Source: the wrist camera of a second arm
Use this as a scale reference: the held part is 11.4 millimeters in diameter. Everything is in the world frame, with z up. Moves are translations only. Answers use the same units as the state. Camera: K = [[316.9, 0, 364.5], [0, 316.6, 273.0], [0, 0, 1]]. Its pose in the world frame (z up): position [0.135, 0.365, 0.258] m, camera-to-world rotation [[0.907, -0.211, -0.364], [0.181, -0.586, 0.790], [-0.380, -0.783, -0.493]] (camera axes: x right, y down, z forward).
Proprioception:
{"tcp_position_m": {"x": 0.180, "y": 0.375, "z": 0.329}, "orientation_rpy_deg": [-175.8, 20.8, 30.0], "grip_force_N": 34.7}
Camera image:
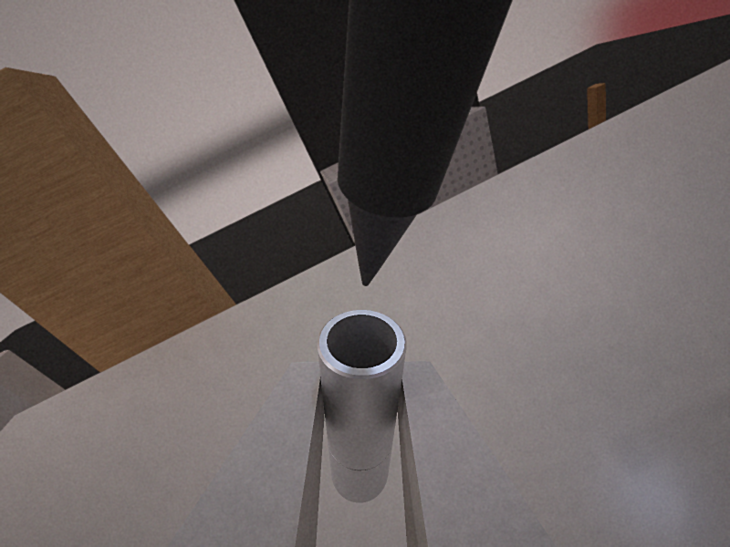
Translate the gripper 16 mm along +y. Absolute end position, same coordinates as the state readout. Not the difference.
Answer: {"x": 0.180, "y": 0.391, "z": 0.329}
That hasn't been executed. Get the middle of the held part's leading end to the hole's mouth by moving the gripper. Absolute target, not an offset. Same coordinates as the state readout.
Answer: {"x": 0.176, "y": 0.371, "z": 0.320}
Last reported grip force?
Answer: 34.7 N
